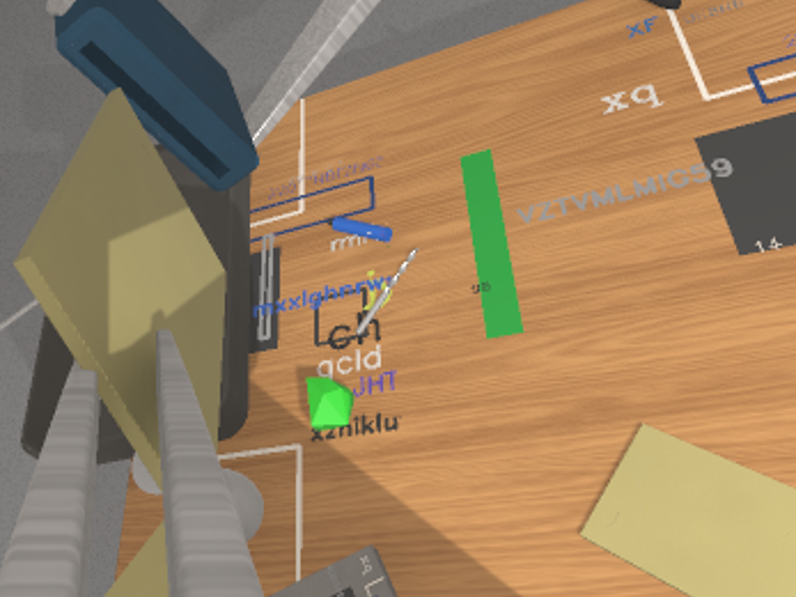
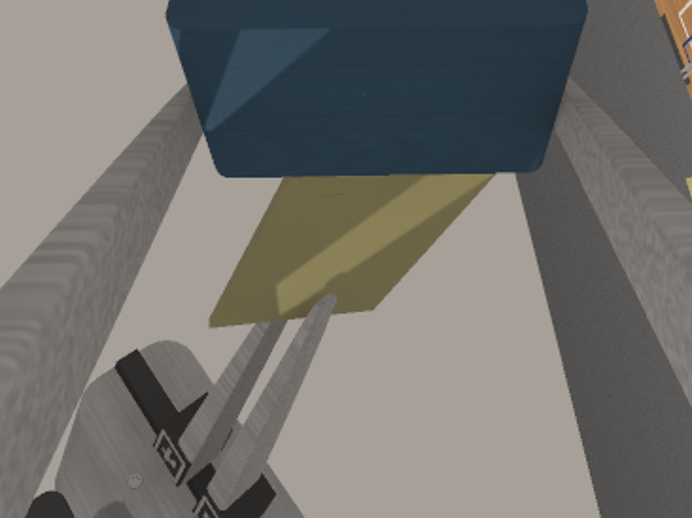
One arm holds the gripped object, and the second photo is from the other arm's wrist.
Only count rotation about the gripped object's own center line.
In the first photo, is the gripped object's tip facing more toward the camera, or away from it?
away
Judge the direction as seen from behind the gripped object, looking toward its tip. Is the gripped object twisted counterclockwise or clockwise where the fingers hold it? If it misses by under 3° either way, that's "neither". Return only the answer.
counterclockwise
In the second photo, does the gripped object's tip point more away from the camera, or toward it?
toward
